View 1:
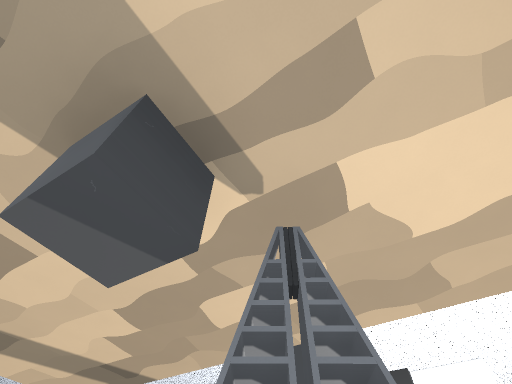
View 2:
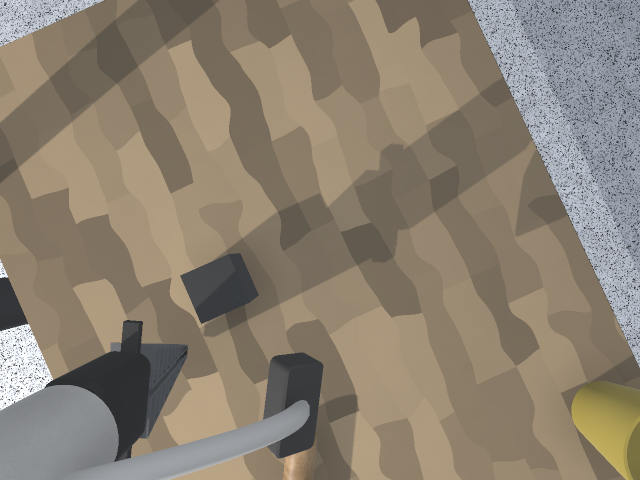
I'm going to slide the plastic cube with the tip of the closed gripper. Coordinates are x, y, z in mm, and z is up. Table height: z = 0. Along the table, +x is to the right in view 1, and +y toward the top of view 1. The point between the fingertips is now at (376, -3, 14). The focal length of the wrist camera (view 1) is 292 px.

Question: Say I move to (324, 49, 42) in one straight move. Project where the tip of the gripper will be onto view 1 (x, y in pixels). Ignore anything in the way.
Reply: (150, 186)

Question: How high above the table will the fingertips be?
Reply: 42 mm

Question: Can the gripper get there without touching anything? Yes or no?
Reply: No

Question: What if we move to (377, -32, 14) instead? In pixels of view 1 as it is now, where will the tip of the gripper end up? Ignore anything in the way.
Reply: (285, 269)

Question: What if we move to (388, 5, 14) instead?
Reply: (310, 223)
